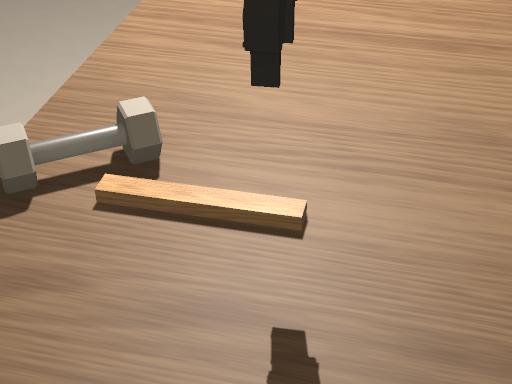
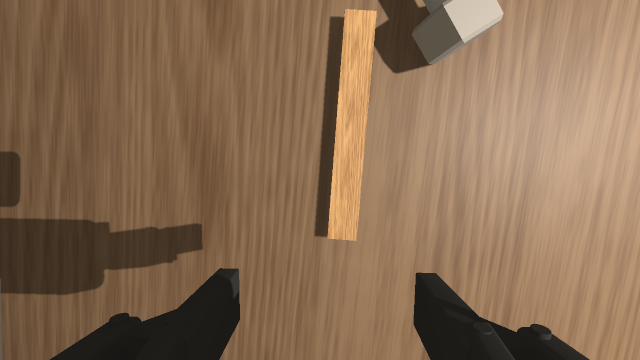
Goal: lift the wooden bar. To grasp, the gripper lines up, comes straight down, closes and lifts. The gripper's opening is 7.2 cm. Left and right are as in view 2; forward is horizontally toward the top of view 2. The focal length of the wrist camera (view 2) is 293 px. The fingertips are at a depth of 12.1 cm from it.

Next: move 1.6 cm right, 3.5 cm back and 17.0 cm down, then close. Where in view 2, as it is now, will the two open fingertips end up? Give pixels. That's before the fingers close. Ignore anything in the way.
[307, 243] and [380, 245]

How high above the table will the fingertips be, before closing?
1.1 cm

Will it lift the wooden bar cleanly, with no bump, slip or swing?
Yes.

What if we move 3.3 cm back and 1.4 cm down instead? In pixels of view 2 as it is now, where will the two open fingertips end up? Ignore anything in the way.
[250, 345] and [403, 350]

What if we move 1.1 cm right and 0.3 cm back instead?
[265, 302] and [441, 307]

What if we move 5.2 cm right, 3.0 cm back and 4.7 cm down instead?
[354, 305] and [480, 308]

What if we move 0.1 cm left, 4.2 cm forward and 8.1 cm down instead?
[272, 174] and [379, 176]

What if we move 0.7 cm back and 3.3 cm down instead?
[258, 275] and [395, 278]

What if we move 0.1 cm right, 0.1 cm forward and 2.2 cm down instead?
[254, 269] and [402, 272]

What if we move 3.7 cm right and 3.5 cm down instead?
[328, 263] and [466, 266]
